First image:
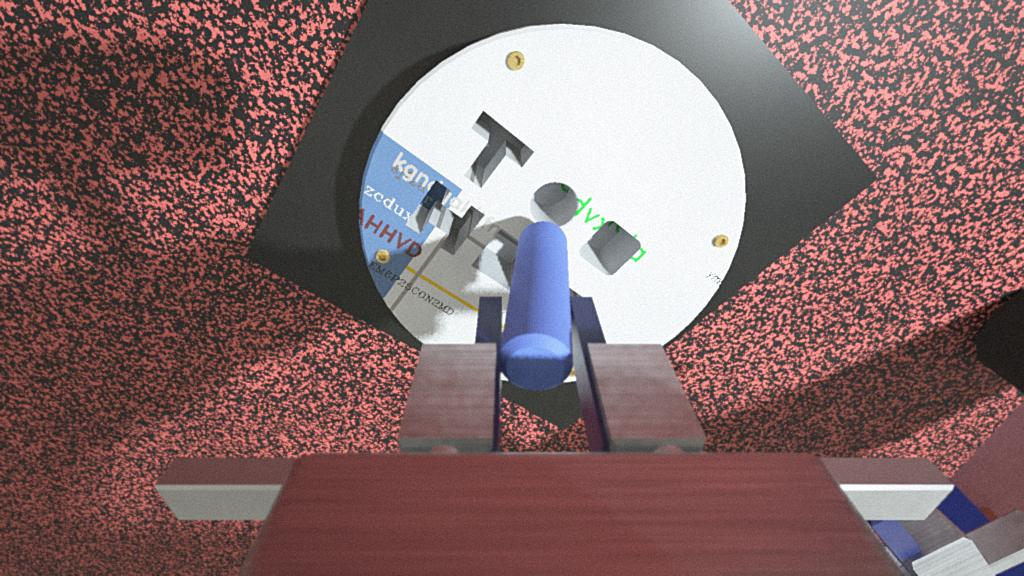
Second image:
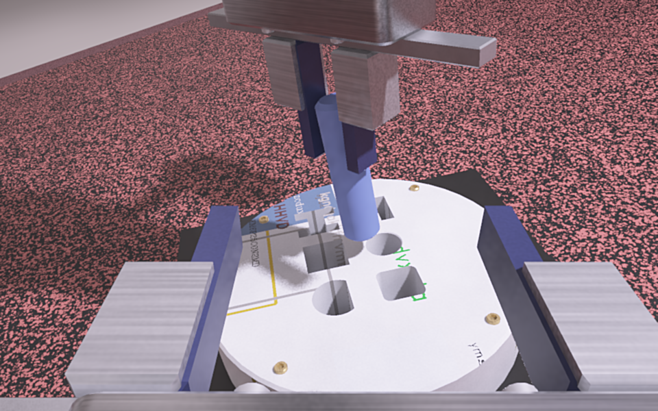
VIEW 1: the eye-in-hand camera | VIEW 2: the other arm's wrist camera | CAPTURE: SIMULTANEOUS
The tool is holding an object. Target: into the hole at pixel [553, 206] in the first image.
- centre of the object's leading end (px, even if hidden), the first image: [543, 241]
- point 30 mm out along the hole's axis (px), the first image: [562, 242]
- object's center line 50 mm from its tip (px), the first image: [537, 328]
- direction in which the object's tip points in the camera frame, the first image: [0.09, -0.54, 0.84]
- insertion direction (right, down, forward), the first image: [0.00, -0.54, 0.84]
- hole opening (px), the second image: [383, 243]
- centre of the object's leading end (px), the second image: [362, 233]
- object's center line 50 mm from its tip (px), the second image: [341, 133]
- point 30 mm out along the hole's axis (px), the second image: [378, 190]
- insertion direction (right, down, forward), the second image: [0.13, 0.81, 0.57]
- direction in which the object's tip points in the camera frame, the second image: [0.20, 0.84, 0.51]
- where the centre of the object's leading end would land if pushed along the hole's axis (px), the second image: [364, 250]
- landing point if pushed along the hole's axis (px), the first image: [541, 229]

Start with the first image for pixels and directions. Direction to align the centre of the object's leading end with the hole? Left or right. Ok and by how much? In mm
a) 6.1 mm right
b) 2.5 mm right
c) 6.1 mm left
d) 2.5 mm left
a

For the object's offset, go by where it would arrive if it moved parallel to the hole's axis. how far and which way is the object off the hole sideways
6.1 mm left

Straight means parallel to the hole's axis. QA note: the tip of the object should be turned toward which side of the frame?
Left

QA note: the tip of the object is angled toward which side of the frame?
Right

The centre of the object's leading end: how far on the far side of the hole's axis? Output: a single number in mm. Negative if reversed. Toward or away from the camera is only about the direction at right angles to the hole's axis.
+7.8

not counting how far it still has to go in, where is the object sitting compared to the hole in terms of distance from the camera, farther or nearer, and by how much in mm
farther, 7.8 mm
